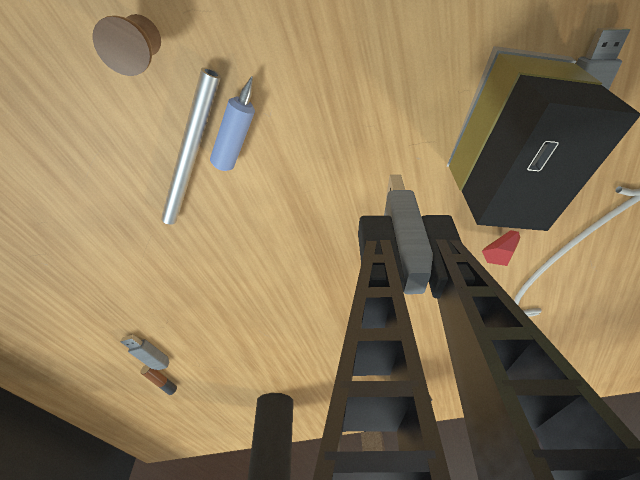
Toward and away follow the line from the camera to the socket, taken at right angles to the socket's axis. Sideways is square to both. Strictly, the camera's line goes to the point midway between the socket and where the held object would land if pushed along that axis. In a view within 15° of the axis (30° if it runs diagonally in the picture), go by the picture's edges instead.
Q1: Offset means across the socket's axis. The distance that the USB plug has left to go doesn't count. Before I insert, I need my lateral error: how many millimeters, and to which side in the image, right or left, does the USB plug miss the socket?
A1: 53.2 mm, left
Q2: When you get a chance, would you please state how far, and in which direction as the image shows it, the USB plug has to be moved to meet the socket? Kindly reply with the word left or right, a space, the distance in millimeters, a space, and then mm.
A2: right 53.2 mm
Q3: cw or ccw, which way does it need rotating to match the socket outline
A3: cw
